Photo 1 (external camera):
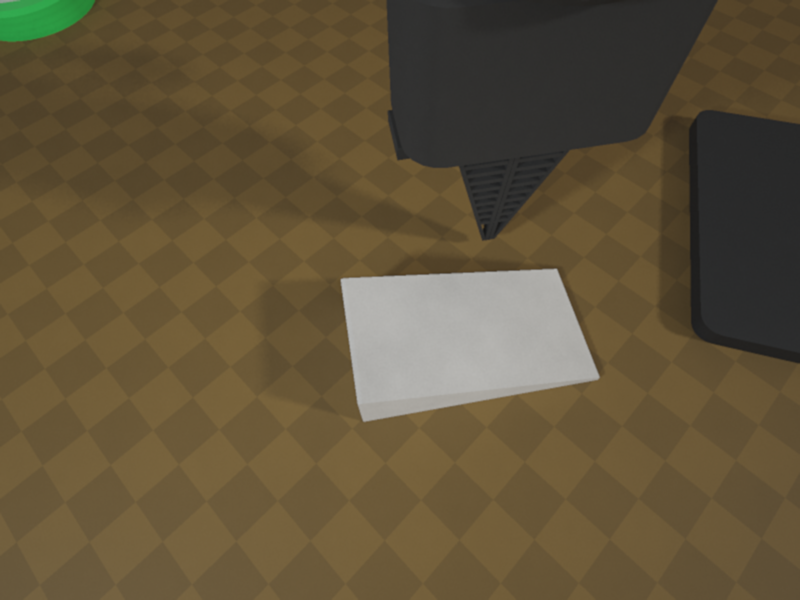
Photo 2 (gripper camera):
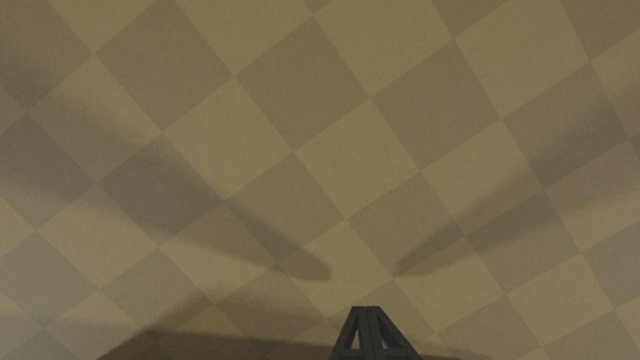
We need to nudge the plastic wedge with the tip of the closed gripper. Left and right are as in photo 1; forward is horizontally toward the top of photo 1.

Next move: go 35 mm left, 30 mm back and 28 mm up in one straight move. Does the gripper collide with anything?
No
